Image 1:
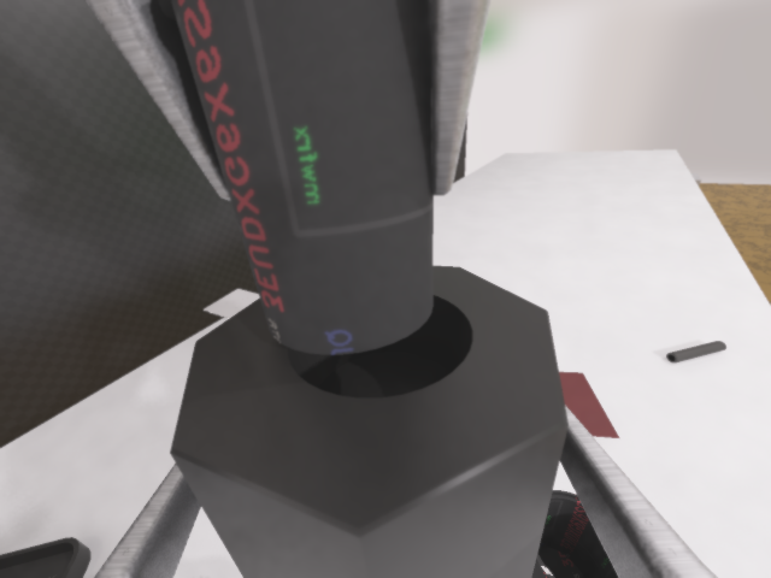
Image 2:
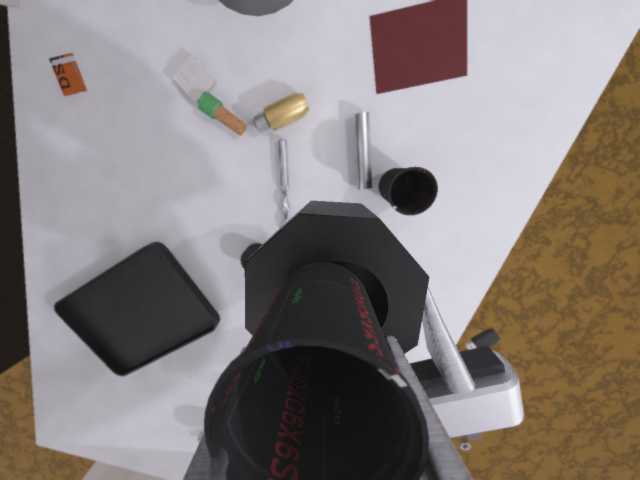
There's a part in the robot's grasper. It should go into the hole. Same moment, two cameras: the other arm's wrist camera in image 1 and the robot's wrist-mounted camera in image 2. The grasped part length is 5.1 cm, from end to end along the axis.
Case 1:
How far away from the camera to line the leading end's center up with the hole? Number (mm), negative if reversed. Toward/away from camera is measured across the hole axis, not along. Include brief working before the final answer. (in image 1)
Image 1: leading end at (351, 305), hole at (378, 328)
Image 2: leading end at (322, 306), hole at (339, 306)
Let g be the gap along the axis, d the offset away from image 1's camera, and s the offset to the right in image 1
s ≈ -5.1 mm
In image 1 it looks 5.7 mm out along the axis: 0.83 g + 0.55 d + 0.03 s = 5.7
In image 2 it looks -0.5 mm out along the axis: 0.48 g - 0.83 d - 0.3 s = -0.5
Solving: g = 3.9 mm, d = 4.7 mm
So: -4.7
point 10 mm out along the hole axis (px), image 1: (373, 285)
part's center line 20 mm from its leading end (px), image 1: (338, 211)
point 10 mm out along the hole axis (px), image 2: (340, 320)
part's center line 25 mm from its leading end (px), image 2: (319, 347)
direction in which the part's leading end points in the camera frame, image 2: [0.09, -0.19, 0.98]
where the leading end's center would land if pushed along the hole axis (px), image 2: (322, 301)
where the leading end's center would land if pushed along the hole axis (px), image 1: (353, 320)

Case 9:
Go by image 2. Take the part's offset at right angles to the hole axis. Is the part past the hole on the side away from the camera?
No

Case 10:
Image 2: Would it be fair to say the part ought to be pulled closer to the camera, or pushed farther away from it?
pushed
